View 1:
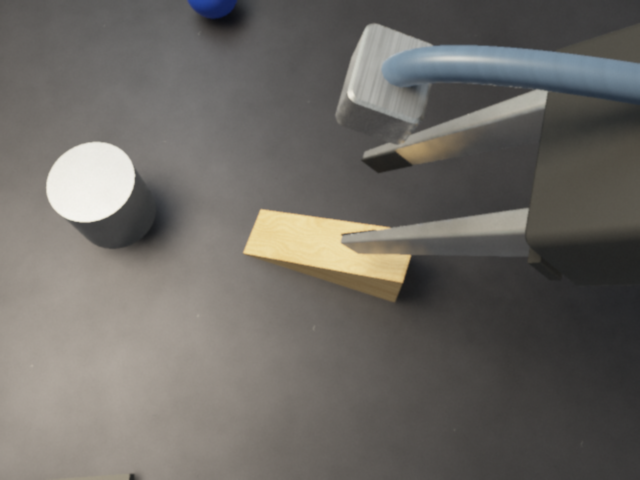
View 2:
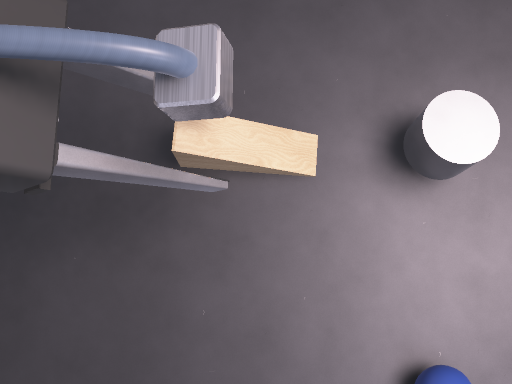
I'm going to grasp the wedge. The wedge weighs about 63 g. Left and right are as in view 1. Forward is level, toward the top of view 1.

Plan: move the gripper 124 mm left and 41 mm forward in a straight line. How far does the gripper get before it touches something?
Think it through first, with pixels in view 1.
Path of the gripper's tip: [360, 202] to [165, 145]
Height above the table: 68 mm to 68 mm
Nothing is in the way.
Answer: All the way
